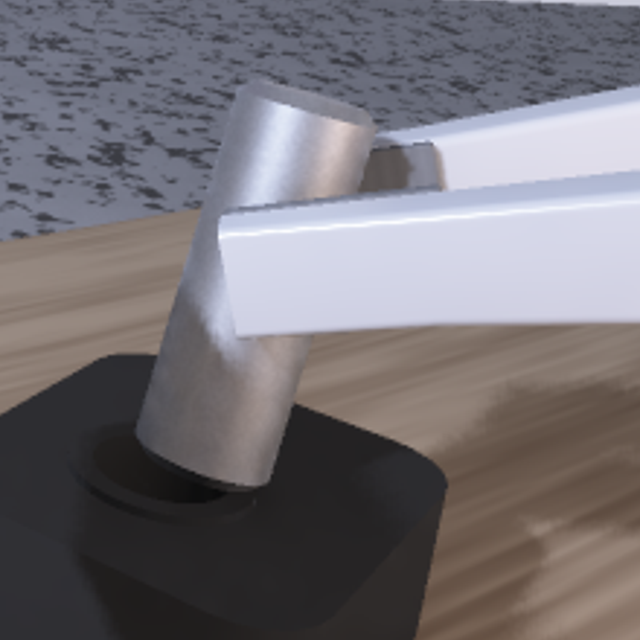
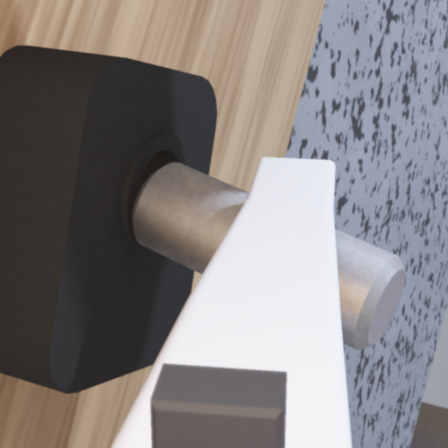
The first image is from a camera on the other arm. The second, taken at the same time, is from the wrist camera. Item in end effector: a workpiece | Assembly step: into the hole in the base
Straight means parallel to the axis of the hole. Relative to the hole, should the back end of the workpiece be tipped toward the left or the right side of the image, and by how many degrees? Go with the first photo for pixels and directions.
Toward the left side, 6.7 degrees
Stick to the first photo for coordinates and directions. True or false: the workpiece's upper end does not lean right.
false
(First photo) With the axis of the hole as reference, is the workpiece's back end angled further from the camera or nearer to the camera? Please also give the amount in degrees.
further, 9.5 degrees
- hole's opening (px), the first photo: [161, 467]
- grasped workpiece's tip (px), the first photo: [197, 466]
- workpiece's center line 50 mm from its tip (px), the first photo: [294, 147]
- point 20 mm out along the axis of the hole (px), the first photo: [182, 344]
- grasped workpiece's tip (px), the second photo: [155, 201]
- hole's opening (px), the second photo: [159, 193]
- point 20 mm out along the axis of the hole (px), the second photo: [237, 208]
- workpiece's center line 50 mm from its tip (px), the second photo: [350, 290]
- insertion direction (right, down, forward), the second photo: [-0.90, -0.15, 0.40]
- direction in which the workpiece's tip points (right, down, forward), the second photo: [-0.84, -0.33, 0.44]
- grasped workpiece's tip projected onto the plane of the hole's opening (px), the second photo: [148, 199]
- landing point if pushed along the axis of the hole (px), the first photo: [196, 477]
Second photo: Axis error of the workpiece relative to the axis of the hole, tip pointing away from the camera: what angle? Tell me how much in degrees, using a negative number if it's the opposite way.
+1.7
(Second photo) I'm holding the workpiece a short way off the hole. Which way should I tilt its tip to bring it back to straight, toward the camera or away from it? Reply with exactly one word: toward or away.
toward
